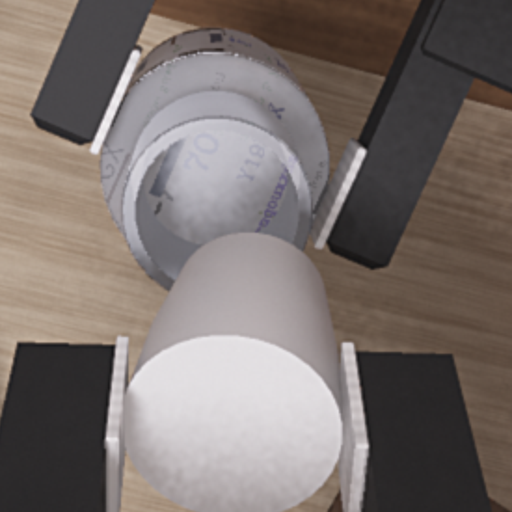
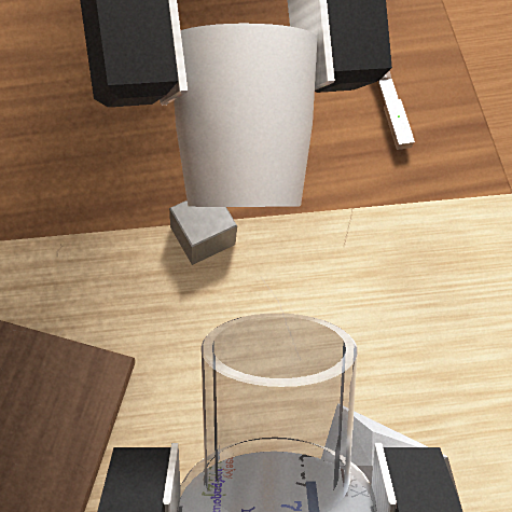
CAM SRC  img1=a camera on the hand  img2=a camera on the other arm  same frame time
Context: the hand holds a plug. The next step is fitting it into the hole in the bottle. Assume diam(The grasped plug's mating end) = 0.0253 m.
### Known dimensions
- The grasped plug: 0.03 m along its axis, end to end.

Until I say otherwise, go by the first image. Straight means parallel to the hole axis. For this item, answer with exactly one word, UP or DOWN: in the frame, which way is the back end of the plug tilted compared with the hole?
DOWN

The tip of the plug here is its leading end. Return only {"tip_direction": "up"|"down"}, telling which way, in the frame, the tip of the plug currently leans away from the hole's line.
{"tip_direction": "up"}

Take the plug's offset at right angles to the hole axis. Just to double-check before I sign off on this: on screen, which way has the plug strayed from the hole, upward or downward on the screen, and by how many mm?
Downward, 6.6 mm
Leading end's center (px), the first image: (251, 298)
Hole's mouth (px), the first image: (217, 211)
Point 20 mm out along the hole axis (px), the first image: (218, 241)
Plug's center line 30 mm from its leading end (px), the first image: (230, 429)
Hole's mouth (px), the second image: (279, 345)
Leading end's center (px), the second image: (244, 206)
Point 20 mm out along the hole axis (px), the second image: (280, 249)
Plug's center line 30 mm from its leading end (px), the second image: (243, 40)
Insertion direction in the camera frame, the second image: [0.00, 0.91, 0.41]
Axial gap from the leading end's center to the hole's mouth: 27.1 mm
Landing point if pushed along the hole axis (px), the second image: (244, 335)
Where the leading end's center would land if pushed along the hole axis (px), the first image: (245, 251)

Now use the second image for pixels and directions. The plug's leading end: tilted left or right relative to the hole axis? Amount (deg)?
0 degrees
